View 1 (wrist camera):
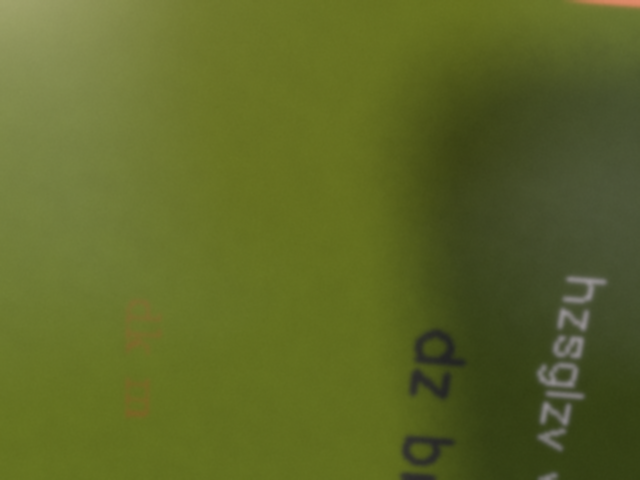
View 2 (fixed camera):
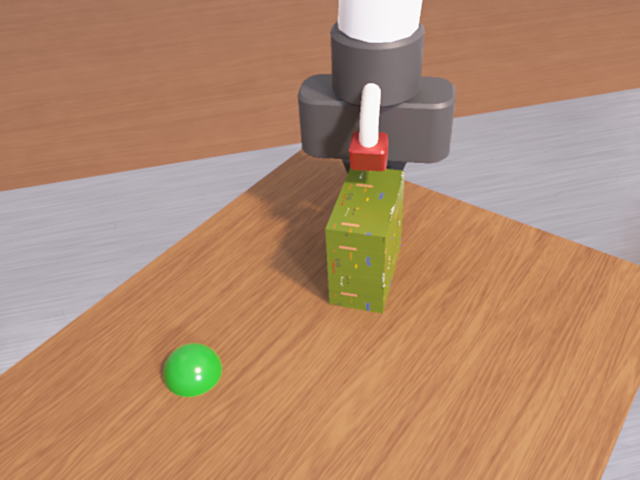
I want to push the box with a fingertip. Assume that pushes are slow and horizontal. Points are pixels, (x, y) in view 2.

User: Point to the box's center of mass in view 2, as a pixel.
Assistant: [367, 238]
